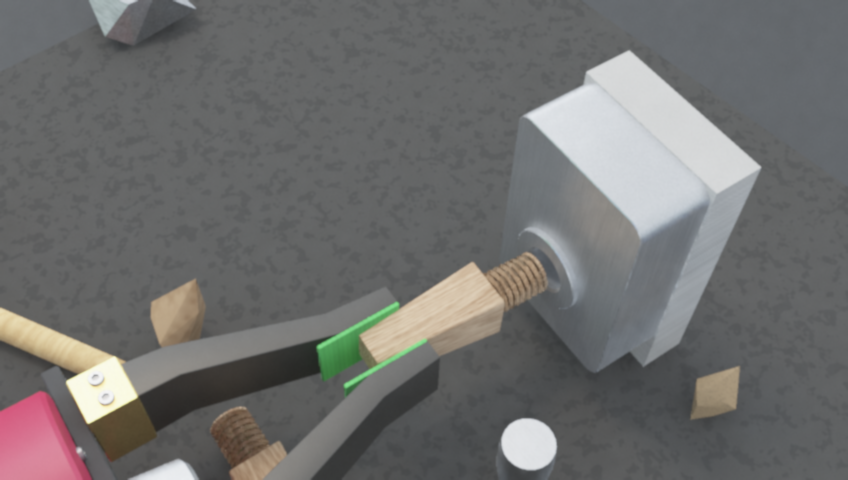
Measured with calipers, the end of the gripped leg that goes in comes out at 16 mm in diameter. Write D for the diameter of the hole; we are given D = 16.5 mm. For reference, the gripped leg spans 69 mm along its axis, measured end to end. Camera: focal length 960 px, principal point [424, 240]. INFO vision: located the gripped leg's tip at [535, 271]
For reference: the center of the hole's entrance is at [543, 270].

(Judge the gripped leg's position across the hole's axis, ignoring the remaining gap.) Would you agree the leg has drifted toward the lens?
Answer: No
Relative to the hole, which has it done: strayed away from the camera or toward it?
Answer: away
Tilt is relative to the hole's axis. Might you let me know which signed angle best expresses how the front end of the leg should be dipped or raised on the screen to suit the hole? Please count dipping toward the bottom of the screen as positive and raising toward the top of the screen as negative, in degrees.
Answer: -2°
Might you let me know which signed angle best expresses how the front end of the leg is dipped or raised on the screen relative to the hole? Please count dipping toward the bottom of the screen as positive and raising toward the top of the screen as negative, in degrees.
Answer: +2°
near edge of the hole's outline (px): [552, 265]
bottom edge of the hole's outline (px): [555, 290]
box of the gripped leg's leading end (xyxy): [523, 253, 547, 289]
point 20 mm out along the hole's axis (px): [499, 295]
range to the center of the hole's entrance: 34.7 cm
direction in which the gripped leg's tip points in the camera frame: [0.85, -0.41, 0.34]
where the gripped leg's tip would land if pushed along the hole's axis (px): [538, 269]
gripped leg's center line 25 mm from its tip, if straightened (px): [479, 303]
